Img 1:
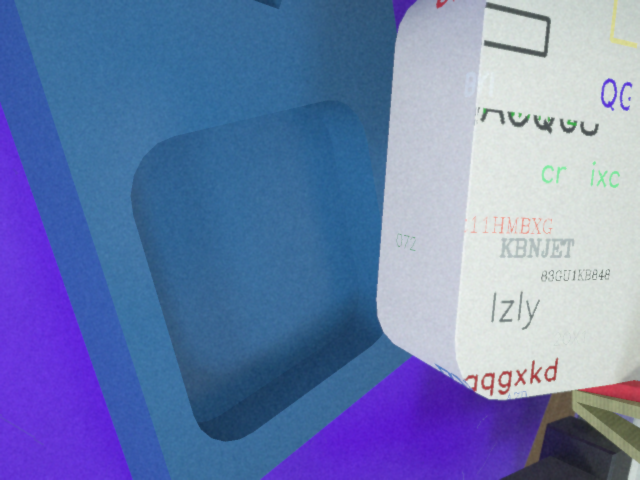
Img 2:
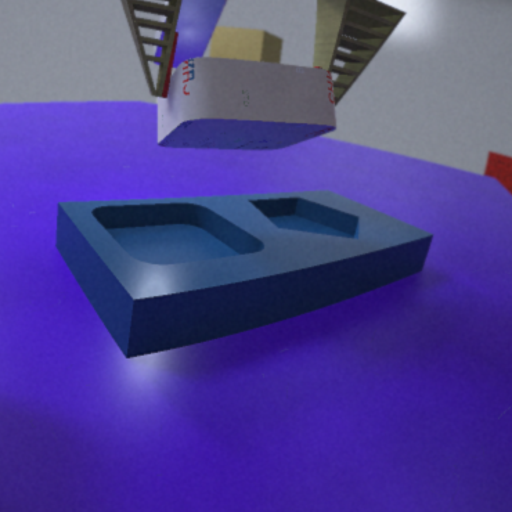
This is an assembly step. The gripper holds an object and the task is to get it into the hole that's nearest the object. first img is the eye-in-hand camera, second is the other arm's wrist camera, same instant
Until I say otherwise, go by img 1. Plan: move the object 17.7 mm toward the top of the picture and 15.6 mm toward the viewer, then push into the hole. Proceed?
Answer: Not yet. That move goes the wrong way. Swing the object's rear end 4.3 degrees toward the top of the picture and 20.5 degrees away from the viewer, pivoting on its leading end. Turn it 17.8 degrees anticlockwise, as seen from its rear end. Shift the object 17.7 mm toward the bottom of the picture and 15.6 mm toward the viewer. Then guide it straight in.
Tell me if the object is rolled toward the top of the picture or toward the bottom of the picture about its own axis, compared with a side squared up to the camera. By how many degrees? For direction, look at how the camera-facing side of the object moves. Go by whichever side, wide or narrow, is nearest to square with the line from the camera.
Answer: 0.8 degrees up
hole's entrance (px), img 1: (291, 259)
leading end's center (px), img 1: (526, 184)
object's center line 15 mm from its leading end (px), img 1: (599, 188)
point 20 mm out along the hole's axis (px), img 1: (359, 269)
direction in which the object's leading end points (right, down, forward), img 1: [-0.40, -0.12, 0.91]
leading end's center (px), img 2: (241, 137)
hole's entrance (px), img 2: (175, 227)
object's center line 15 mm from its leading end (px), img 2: (239, 100)
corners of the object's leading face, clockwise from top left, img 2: (153, 147), (187, 117), (346, 126), (275, 150)
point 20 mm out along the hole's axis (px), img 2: (181, 184)
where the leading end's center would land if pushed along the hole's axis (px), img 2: (223, 244)
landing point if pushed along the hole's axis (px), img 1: (344, 185)
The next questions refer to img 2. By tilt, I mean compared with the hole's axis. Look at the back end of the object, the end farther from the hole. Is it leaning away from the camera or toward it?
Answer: Away
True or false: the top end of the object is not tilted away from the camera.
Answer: False
